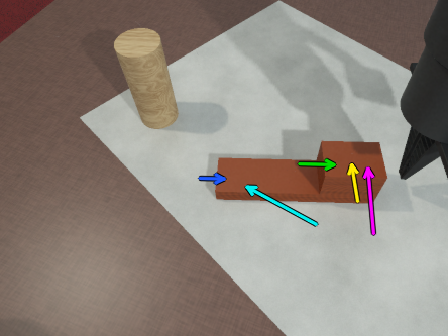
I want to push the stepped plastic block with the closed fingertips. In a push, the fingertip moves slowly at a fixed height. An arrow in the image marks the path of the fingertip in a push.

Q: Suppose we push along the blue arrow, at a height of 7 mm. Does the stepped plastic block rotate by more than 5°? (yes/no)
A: no
